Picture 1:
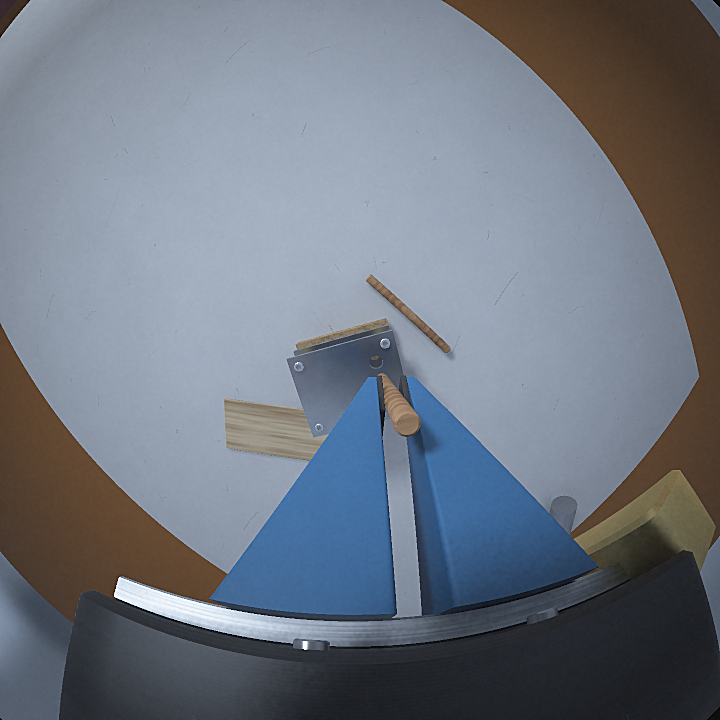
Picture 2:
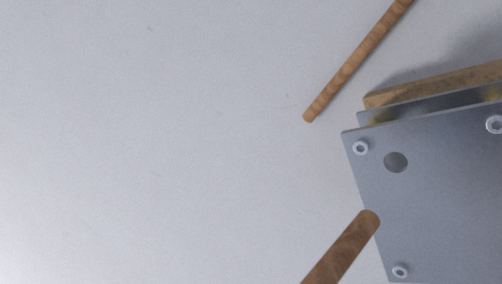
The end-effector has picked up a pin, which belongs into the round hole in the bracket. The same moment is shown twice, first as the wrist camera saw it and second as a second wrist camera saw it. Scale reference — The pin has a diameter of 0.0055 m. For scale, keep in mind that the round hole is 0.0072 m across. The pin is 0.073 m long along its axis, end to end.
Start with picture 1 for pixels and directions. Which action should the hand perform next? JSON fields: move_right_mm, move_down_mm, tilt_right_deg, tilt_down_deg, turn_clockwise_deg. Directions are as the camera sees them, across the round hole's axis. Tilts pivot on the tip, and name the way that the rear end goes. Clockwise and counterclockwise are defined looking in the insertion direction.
{"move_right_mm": -0.2, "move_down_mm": 0.6, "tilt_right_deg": 1, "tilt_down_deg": 10, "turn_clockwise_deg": 0}
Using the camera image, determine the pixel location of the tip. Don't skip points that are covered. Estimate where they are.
(381, 379)
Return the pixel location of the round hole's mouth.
(376, 362)
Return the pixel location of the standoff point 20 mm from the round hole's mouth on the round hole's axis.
(379, 373)
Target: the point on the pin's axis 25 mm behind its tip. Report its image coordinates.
(386, 388)
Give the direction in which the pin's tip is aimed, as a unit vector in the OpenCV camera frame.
[0.01, -0.05, 1.00]
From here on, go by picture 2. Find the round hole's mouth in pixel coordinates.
(395, 162)
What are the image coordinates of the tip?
(369, 218)
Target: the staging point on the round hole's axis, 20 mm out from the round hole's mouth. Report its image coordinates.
(382, 194)
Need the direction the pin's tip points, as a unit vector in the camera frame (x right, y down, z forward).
[0.62, -0.38, 0.69]
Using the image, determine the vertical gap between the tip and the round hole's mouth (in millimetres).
32.4 mm
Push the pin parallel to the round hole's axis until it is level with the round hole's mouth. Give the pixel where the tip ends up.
(393, 161)
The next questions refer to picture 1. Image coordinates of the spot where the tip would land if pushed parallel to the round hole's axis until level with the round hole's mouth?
(376, 361)
